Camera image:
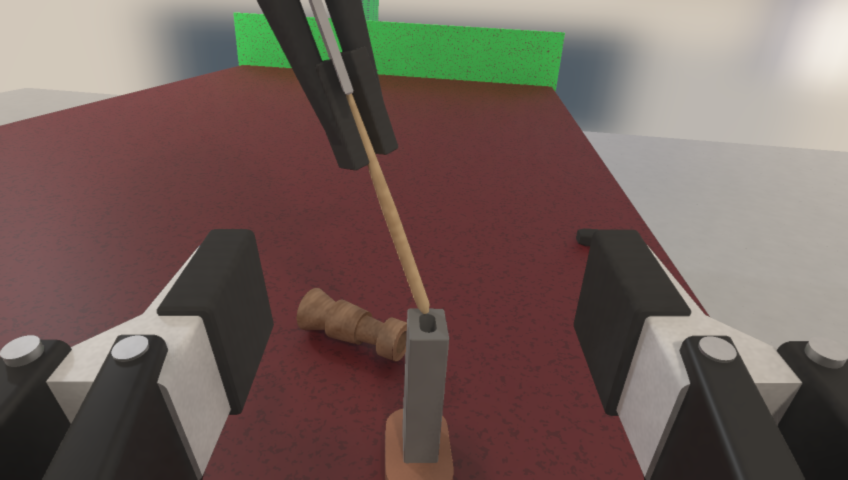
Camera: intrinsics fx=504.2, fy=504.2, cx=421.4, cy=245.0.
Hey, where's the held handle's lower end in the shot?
(424, 309)

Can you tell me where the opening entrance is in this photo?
(427, 323)

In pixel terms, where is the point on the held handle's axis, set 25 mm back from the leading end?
(405, 255)

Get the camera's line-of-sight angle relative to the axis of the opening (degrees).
55

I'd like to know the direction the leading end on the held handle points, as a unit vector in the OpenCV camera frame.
[0.29, 0.85, 0.44]

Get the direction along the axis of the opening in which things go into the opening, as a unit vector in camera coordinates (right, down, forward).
[-0.05, 0.90, 0.44]

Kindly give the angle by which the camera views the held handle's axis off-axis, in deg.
57

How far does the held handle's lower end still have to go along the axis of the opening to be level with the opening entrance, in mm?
1.2 mm

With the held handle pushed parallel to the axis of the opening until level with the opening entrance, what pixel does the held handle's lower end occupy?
(424, 311)

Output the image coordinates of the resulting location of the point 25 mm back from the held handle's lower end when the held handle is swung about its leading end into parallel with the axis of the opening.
(428, 252)

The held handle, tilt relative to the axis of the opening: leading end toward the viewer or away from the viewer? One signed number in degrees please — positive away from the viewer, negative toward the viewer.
+2

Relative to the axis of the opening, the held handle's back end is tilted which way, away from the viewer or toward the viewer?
Toward

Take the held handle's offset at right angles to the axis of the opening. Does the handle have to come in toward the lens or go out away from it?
in

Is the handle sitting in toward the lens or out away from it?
out

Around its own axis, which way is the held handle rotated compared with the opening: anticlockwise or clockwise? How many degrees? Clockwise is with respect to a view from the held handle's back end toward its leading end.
9 degrees anticlockwise

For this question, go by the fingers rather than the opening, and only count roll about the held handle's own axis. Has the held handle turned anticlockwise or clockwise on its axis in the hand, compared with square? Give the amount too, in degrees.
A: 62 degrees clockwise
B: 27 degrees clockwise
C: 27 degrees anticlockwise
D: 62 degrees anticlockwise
B

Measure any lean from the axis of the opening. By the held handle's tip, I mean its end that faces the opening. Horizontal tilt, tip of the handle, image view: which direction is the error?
Right

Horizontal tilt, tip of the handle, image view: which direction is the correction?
Left
